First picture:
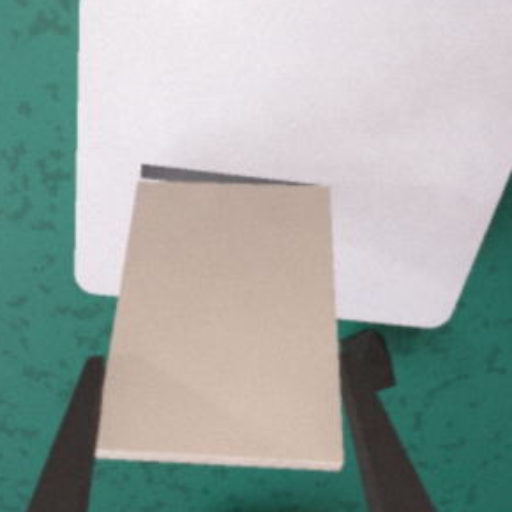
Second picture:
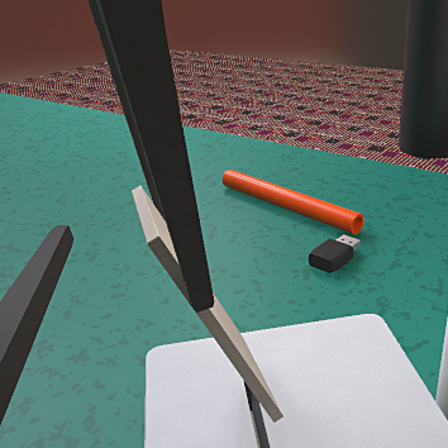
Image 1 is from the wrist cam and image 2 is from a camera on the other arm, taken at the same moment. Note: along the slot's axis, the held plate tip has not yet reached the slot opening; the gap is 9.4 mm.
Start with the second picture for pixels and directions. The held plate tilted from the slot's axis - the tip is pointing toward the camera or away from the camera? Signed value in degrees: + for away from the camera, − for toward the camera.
1

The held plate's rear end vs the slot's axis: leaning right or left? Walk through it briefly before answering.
Tip at [257, 376]
50 mm back along its center line: [171, 251]
If it were straight, that would be at [248, 231]
The difference has a component of 78.0 px left
At about 3.85 px/mm, that's 78.0 / 3.85 = 20.3 mm
Its rear end leans asin(20.3 / 50) = 24° that way, so its tip points right
=> left

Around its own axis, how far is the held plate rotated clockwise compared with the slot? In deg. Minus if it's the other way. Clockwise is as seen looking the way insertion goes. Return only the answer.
-8
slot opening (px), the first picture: [230, 181]
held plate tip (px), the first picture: [232, 188]
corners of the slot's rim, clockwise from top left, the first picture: [141, 163], [320, 184], [317, 199], [140, 178]
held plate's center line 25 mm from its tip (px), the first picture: [227, 278]
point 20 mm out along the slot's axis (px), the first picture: [236, 215]
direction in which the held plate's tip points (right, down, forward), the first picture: [0.07, -0.86, 0.51]
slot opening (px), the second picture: [253, 401]
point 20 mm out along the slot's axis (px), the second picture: [250, 351]
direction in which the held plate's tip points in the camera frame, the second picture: [0.42, 0.77, 0.47]
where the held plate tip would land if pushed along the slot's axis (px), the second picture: [258, 399]
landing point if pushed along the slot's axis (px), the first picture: [230, 173]
